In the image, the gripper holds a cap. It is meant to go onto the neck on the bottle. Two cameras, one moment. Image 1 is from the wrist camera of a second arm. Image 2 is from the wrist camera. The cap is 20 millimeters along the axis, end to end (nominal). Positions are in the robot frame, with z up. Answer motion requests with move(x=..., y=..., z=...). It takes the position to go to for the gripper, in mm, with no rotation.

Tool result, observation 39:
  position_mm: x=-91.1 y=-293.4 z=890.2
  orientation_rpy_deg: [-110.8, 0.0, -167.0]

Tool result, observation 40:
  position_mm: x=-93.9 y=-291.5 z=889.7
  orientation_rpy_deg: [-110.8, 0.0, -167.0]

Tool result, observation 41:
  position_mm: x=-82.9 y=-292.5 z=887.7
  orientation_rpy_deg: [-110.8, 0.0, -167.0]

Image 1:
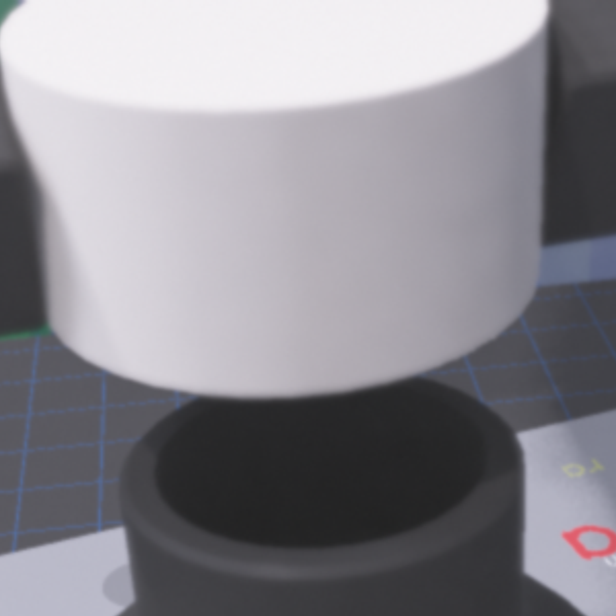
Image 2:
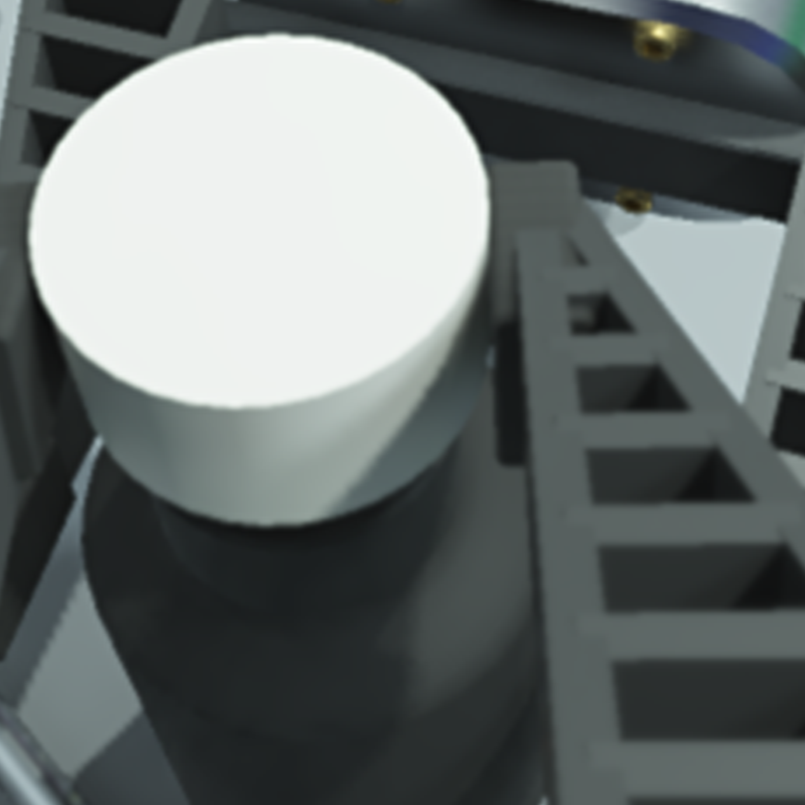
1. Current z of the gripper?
887.7 mm

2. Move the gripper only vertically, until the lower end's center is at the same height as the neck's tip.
move(x=-82.9, y=-292.5, z=872.7)

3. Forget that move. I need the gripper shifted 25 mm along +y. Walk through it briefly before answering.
Now at x=-82.9 y=-292.5 z=887.7
Move by x=0.0 y=25.0 z=0.0
x: -82.9 + 0.0 = -82.9
y: -292.5 + 25.0 = -267.5
z: 887.7 + 0.0 = 887.7
Answer: move(x=-82.9, y=-267.5, z=887.7)
